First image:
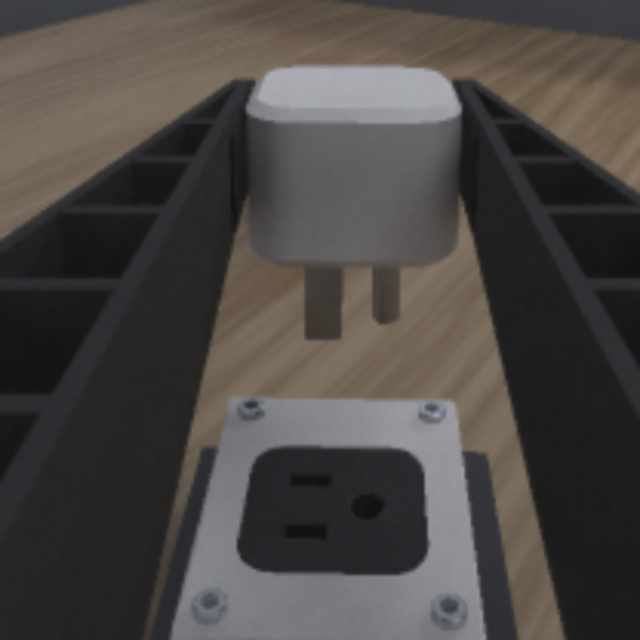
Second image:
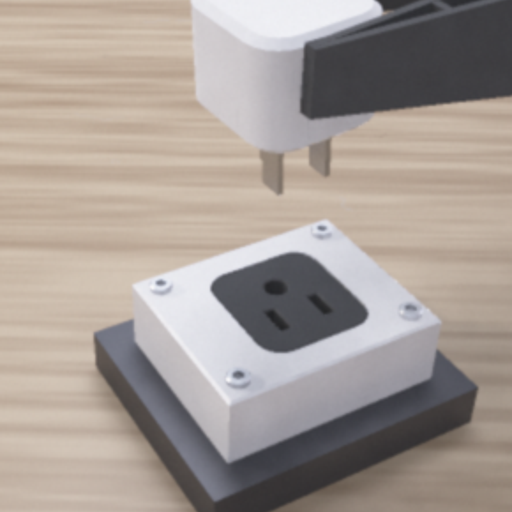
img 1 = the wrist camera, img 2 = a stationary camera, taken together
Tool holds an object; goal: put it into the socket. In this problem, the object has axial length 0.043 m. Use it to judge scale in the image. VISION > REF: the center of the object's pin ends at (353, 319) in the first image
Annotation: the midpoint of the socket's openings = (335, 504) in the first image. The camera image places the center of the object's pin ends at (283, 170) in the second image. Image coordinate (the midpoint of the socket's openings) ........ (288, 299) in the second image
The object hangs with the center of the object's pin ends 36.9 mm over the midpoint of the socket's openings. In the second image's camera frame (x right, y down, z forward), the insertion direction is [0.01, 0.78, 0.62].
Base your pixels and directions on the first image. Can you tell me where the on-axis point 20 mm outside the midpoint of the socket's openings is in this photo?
(334, 408)

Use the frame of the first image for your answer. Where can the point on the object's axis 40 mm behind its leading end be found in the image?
(354, 101)

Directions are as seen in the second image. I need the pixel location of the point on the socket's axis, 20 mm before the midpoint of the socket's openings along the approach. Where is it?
(292, 235)

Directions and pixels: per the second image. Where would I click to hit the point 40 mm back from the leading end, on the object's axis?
(284, 8)

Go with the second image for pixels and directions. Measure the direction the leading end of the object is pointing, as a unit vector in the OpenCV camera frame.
[0.06, 0.77, 0.64]

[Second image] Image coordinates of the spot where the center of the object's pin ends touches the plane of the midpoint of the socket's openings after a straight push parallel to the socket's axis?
(276, 293)

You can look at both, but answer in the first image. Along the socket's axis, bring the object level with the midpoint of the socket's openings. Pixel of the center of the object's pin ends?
(353, 499)

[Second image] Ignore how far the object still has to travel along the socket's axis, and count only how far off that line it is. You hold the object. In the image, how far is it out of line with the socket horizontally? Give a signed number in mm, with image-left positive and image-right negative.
+3.0 mm

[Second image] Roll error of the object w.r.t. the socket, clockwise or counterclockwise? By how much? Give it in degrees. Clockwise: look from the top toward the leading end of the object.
Counterclockwise, 2°

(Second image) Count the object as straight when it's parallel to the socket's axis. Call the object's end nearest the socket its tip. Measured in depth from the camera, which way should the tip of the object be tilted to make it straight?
Toward the camera

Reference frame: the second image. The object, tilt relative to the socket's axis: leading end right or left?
Right

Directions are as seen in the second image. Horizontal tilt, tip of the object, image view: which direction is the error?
Right

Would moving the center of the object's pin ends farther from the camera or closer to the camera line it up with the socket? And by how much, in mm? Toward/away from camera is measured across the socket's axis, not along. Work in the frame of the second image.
Closer, 1.9 mm

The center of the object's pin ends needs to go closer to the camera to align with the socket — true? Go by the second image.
Yes

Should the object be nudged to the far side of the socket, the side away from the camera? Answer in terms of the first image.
No
